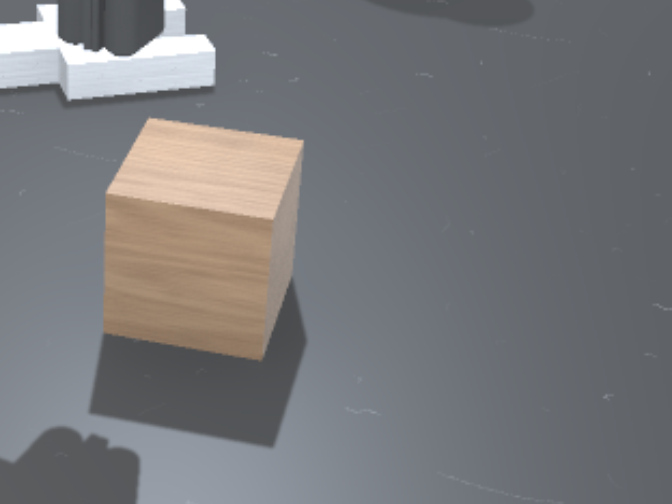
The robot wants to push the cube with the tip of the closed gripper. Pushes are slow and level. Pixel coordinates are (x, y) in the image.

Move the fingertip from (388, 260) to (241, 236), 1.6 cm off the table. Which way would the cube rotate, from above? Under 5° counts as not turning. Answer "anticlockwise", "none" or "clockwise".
anticlockwise

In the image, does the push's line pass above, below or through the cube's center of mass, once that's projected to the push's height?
Above it

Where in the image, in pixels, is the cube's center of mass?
(203, 236)

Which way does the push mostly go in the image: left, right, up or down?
left
